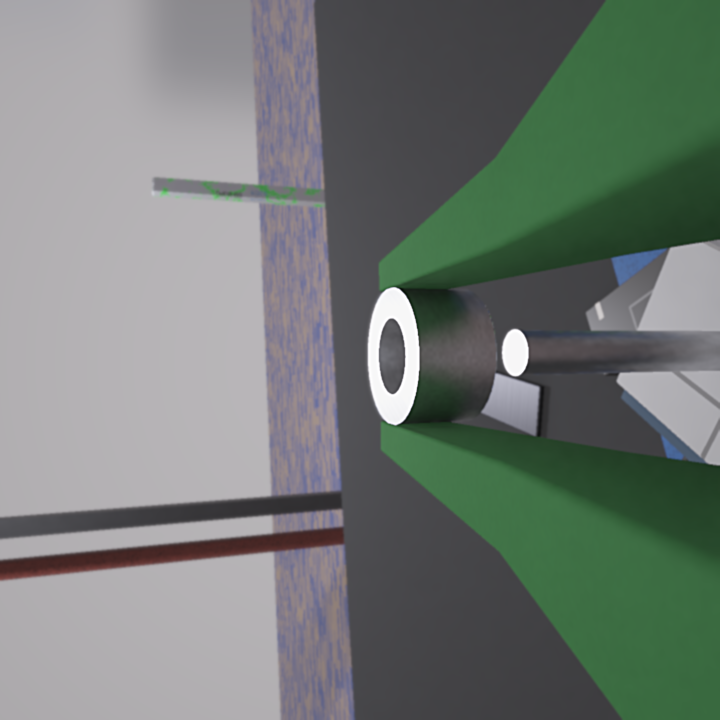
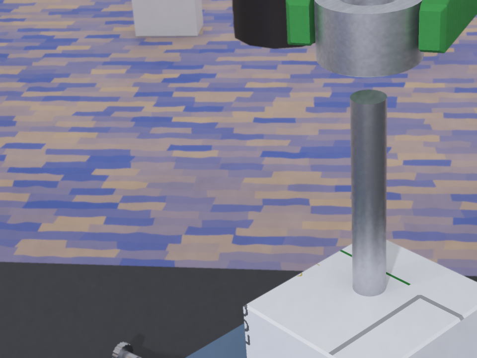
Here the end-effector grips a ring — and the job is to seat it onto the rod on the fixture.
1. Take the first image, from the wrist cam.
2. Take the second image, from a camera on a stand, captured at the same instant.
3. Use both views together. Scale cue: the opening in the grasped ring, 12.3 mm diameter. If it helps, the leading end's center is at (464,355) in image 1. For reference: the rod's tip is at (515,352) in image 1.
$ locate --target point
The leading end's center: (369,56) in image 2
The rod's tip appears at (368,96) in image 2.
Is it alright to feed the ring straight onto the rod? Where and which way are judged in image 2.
Yes. It's lined up and straight, so slide it straight on.
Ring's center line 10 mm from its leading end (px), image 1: (408,356)
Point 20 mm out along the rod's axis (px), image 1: (405,353)
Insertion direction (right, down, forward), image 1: [0.95, -0.01, 0.32]
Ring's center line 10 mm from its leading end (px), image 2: (369,9)
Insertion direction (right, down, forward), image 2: [0.06, 0.88, 0.47]
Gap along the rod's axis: 9.1 mm
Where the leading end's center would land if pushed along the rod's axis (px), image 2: (369,98)
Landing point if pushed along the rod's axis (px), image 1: (512,354)
